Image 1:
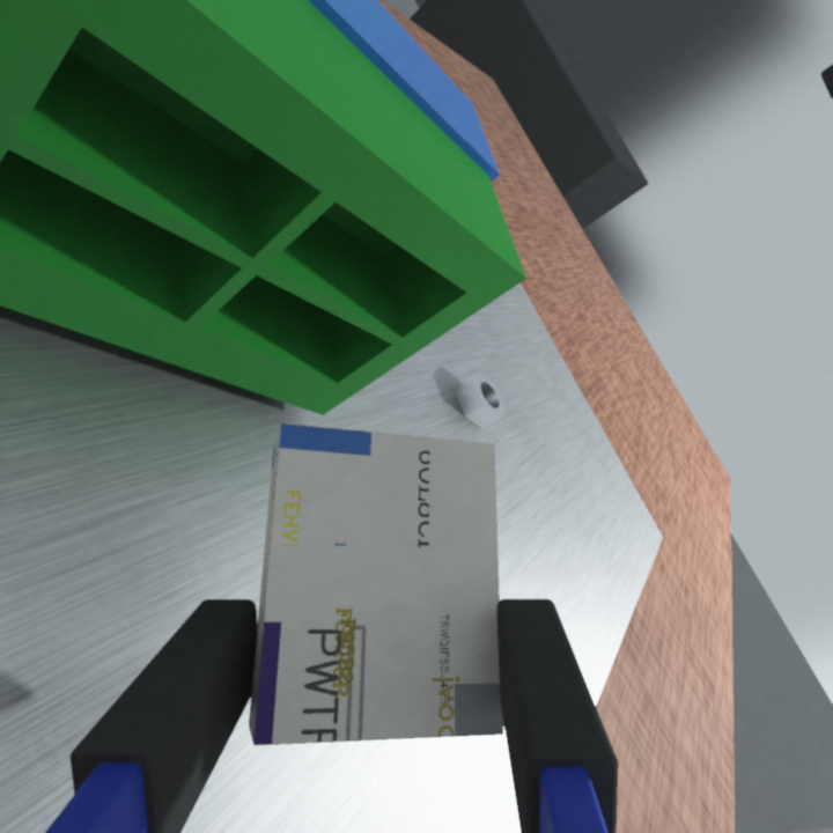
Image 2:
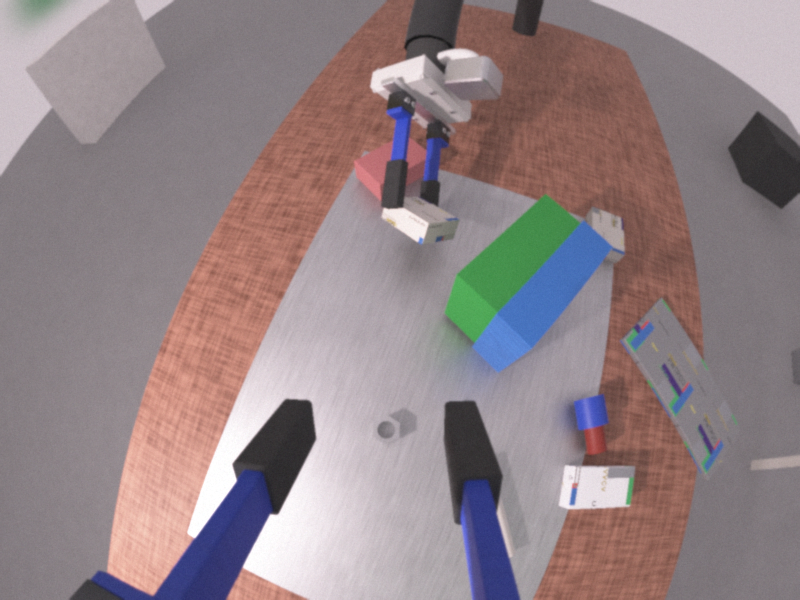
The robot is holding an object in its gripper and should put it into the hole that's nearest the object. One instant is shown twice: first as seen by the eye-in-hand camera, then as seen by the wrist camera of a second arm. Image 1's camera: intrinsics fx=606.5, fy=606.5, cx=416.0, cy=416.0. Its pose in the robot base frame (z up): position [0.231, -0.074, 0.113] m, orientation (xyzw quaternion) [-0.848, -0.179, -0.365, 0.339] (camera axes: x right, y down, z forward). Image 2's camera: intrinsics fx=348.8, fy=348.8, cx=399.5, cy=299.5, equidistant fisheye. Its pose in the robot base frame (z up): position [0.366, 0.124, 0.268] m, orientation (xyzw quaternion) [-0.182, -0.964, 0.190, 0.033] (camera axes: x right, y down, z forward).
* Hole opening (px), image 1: [374, 280]
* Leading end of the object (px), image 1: [381, 446]
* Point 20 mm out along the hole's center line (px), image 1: [390, 356]
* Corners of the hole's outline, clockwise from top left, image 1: [266, 265], [335, 201], [467, 292], [402, 337]
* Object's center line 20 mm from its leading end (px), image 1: [377, 558]
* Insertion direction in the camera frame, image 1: [-0.19, -0.86, 0.48]
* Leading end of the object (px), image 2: [441, 231]
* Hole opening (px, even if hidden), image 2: [479, 263]
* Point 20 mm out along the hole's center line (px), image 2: [458, 245]
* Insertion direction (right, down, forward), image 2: [0.68, 0.68, -0.28]
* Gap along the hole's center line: 38.4 mm
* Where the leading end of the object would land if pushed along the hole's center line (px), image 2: [479, 265]
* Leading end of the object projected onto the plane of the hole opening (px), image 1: [351, 288]
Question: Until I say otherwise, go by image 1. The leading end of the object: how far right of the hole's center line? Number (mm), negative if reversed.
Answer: -5.0
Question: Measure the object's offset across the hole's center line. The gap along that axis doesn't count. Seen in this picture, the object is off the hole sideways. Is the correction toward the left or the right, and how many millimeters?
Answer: Toward the right, 5.0 mm
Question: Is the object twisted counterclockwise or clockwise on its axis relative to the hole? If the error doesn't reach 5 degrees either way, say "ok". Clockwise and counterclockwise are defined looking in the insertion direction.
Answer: Counterclockwise
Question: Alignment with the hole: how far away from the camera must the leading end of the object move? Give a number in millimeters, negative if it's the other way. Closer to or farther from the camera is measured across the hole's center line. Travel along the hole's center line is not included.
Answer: -1.2
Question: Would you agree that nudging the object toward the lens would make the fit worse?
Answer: No
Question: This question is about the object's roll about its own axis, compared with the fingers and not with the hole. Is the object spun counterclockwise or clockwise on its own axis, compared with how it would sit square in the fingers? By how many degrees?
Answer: 20 degrees clockwise
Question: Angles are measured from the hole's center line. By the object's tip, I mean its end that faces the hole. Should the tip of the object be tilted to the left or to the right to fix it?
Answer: The tip should be tilted to the left.
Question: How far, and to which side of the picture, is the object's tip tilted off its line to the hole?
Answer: 12° to the right
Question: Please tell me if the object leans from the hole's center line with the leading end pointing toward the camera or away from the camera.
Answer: Toward
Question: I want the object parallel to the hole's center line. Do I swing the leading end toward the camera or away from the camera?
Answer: Away
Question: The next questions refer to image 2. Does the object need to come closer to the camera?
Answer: Yes.
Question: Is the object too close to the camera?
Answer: No.
